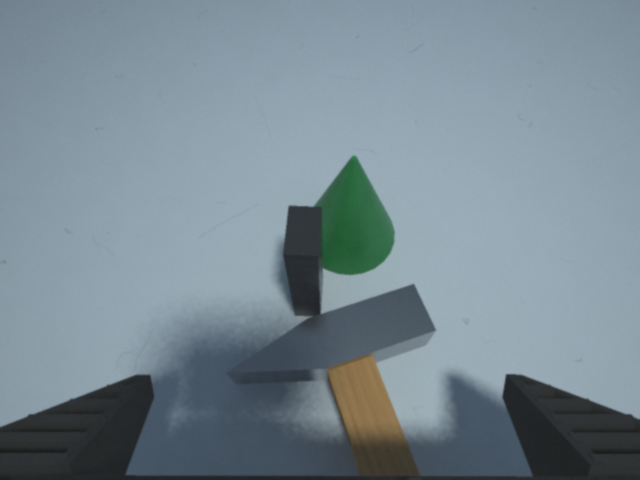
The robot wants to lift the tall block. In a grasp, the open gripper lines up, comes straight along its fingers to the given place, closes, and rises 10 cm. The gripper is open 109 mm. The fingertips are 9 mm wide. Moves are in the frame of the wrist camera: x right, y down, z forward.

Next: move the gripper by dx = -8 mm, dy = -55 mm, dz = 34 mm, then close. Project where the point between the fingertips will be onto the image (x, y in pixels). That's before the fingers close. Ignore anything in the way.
(304, 213)

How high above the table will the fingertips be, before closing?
55 mm

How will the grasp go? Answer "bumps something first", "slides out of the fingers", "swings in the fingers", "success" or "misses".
success

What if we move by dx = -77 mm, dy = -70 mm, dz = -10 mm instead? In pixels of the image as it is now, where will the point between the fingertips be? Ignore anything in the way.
(61, 153)
